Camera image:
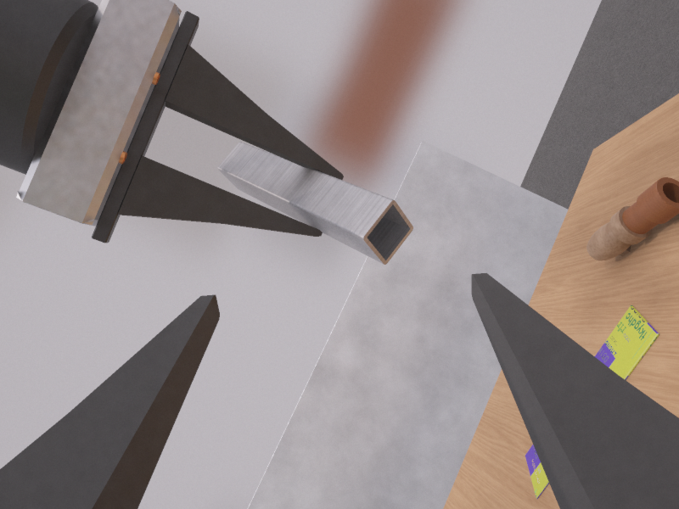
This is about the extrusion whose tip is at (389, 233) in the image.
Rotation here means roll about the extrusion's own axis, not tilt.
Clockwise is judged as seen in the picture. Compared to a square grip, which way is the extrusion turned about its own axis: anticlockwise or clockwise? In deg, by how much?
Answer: 16° clockwise
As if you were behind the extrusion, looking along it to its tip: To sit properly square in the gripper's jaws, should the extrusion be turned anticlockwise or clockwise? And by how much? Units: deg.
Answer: 16° clockwise
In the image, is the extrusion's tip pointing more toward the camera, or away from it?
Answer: toward
